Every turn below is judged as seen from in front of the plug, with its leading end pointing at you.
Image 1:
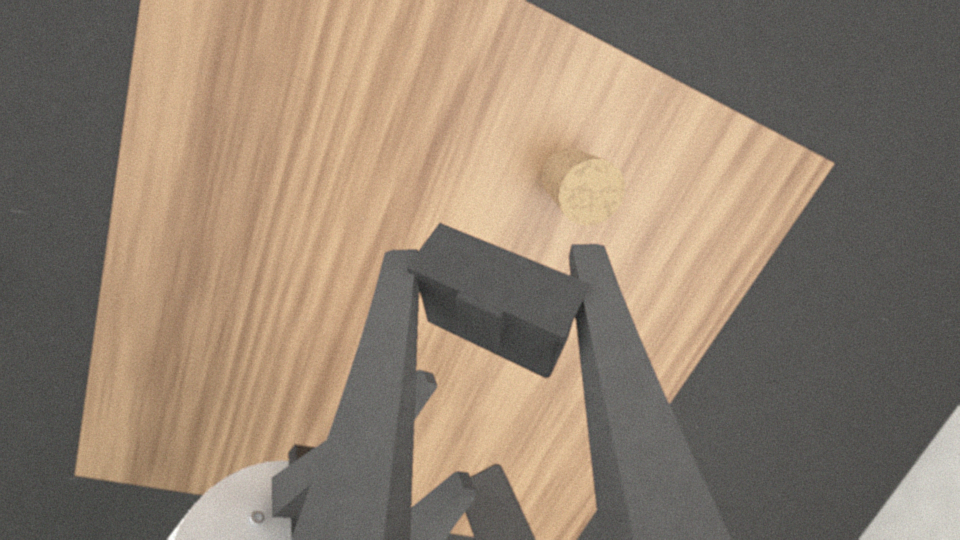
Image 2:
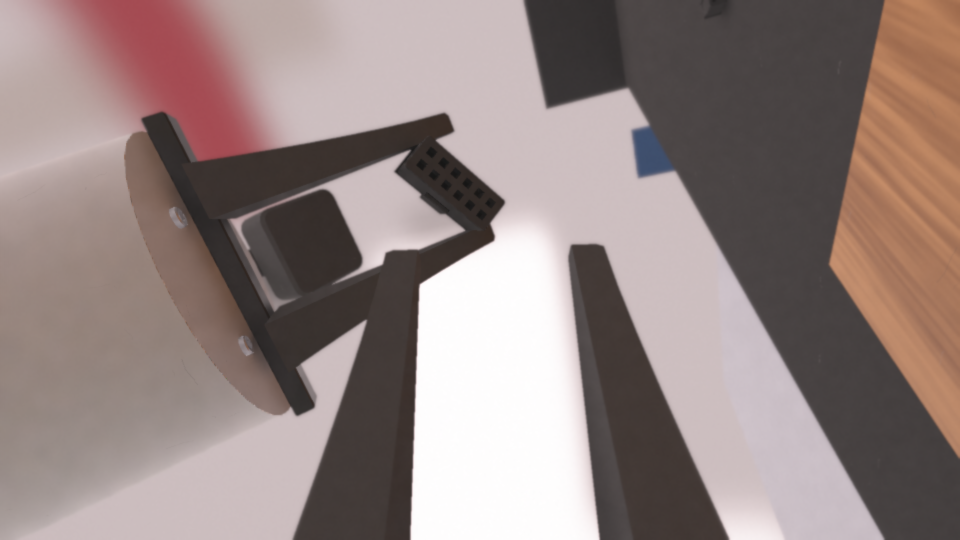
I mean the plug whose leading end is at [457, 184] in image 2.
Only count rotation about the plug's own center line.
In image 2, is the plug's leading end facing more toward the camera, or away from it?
Toward
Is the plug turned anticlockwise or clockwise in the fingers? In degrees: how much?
29 degrees anticlockwise
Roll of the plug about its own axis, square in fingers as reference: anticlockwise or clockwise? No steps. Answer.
Anticlockwise
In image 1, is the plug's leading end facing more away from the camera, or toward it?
Away
